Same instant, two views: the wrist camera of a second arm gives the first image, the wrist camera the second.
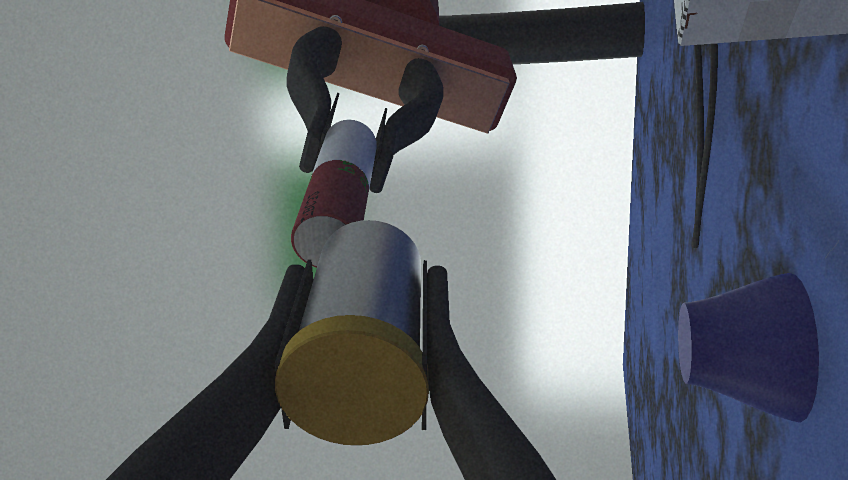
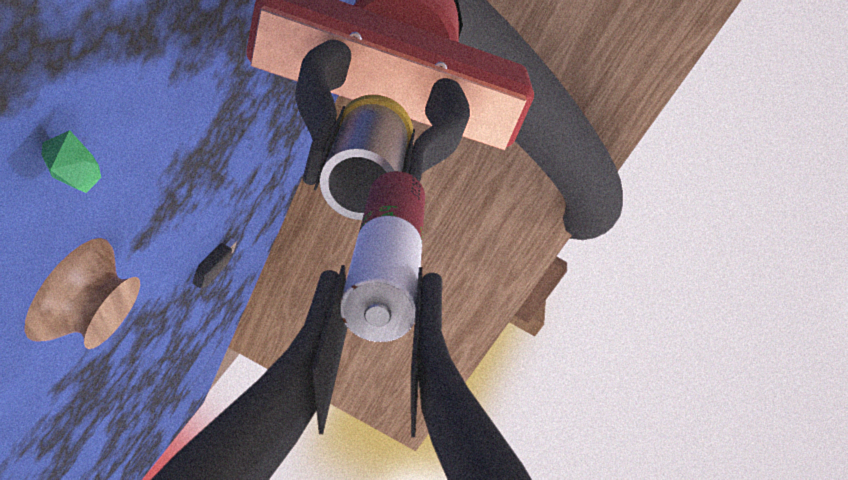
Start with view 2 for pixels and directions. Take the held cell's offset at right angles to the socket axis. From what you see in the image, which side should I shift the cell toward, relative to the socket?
The left
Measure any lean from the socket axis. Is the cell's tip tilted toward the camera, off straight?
No.
